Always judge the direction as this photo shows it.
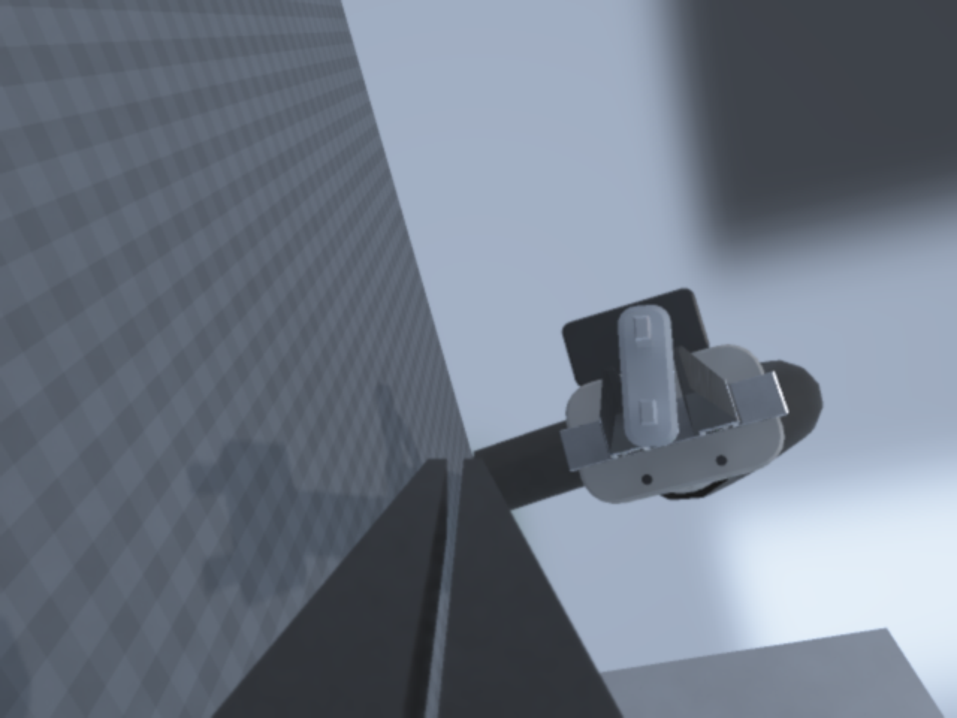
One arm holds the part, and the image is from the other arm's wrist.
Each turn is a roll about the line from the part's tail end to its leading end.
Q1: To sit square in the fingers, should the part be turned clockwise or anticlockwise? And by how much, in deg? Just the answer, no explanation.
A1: 13° anticlockwise
